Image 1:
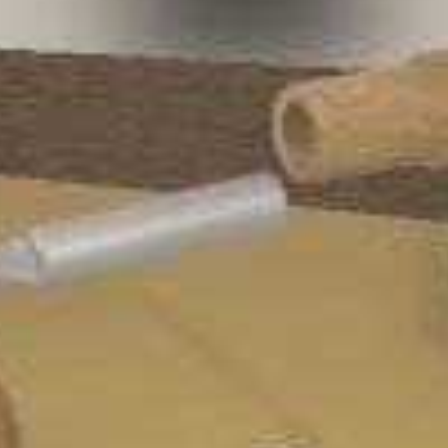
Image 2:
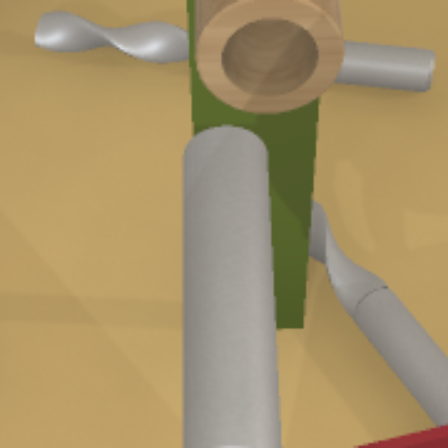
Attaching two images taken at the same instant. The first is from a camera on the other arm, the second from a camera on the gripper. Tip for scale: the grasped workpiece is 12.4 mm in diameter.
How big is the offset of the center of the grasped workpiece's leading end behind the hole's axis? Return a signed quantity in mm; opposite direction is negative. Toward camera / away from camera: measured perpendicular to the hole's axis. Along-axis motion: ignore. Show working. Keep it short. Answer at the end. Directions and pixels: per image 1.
Image 1: leading end at [275, 199], hole at [297, 134]
Image 2: leading end at [225, 150], hole at [269, 58]
Let g be the gap along the axis, d the offset away from image 1's camera, and s the offset downward in image 1
s ≈ 12.4 mm
In image 1 it looks 6.9 mm out along the axis: 0.87 g + 0.5 d - 0.01 s = 6.9
In image 2 it looks -7.3 mm across the axis (right is positive): -0.97 d + 0.26 s = -7.3
Solving: g = 1.8 mm, d = 10.8 mm
=> 10.8

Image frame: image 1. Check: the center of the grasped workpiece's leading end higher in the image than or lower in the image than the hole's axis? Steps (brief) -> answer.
Leading end at [275, 199], hole at [297, 134]
Gap along the axis ≈ 1.9 mm
Pushed straight in, it lands at [283, 198]
Its miss has a component of 60.3 px toward the bottom of the picture
Scale that way ≈ 4.87 px/mm
Offset = 60.3 / 4.87 = 12.4 mm
=> lower

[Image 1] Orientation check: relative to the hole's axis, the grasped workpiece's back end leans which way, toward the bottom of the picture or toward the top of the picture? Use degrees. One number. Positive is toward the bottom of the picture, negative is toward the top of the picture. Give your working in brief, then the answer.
Leading end at [275, 199]
50 mm back along its center line: [55, 254]
If it were straight, that would be at [54, 243]
The difference has a component of 10.9 px toward the bottom of the picture
At about 5.12 px/mm, that's 10.9 / 5.12 = 2.1 mm
Its back end leans asin(2.1 / 50) = 2° that way, so its leading end points toward the top of the picture
=> 2
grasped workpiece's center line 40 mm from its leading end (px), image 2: [230, 375]
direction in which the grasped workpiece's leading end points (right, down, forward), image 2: [0.00, -0.85, 0.53]
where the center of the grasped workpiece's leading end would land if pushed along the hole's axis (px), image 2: [224, 141]
